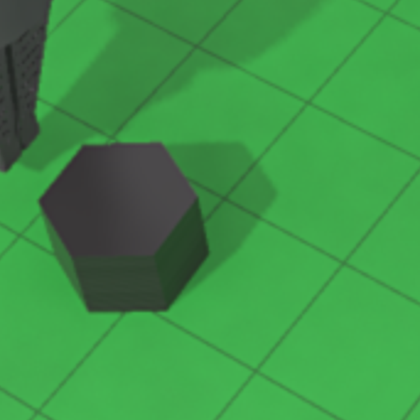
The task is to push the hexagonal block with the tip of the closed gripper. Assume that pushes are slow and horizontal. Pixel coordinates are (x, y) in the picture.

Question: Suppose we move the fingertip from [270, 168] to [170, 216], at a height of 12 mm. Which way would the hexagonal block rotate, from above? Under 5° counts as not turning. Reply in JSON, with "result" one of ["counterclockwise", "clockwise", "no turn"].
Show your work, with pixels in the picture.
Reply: In the picture, it goes mostly left.
The center of mass is at [125, 227]. Projected to the push's height, it's at [126, 233].
The push's line passes through the center of mass.
Pushing left, through the center of mass, slides it with almost no turn.
Answer: {"result": "no turn"}
